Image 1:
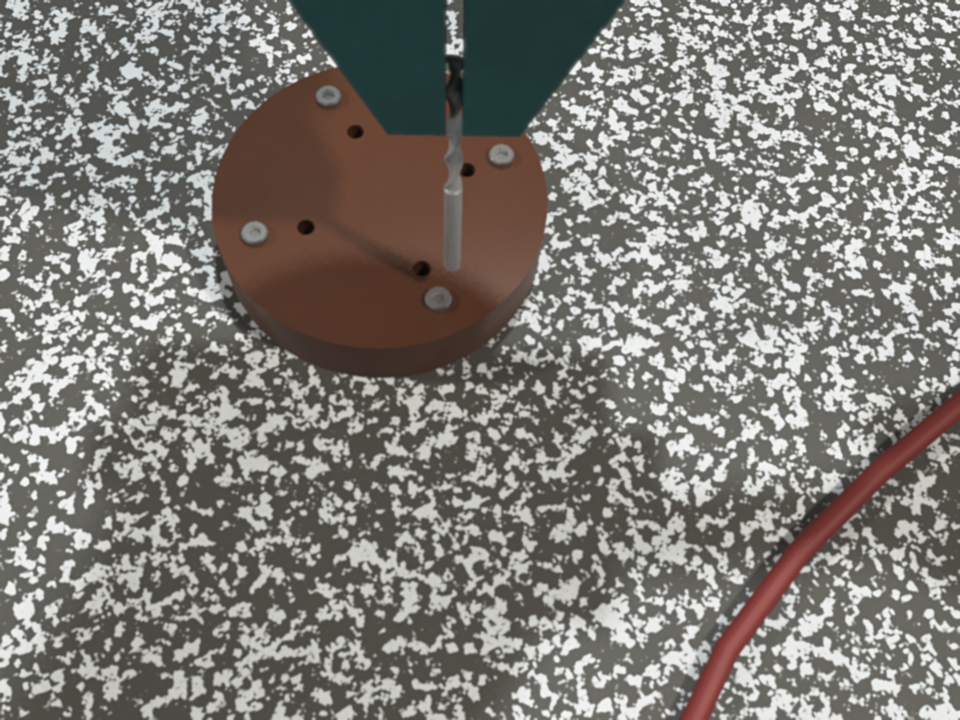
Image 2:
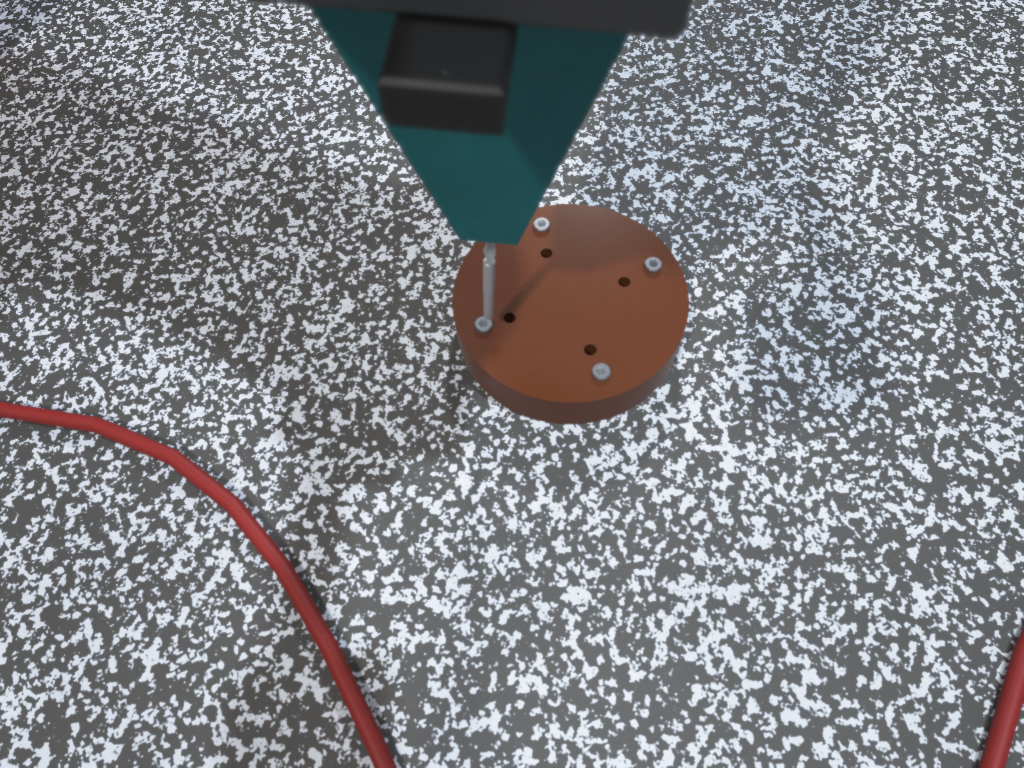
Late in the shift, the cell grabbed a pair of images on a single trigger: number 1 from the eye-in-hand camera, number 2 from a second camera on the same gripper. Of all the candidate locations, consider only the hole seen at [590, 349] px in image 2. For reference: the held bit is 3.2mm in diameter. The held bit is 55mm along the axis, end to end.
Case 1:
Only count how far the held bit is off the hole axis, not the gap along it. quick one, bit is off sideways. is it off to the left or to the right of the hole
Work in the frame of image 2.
to the left
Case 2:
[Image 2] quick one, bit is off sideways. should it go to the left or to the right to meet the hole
to the right
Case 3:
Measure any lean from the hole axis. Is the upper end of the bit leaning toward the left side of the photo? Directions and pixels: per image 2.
No
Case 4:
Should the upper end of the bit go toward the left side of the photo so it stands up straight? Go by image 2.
Yes
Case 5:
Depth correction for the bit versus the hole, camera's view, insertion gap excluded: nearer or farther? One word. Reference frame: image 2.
nearer
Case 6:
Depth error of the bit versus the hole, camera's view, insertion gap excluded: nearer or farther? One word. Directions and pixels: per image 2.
farther
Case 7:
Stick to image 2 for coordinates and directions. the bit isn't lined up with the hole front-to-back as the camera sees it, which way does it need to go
forward, toward the camera
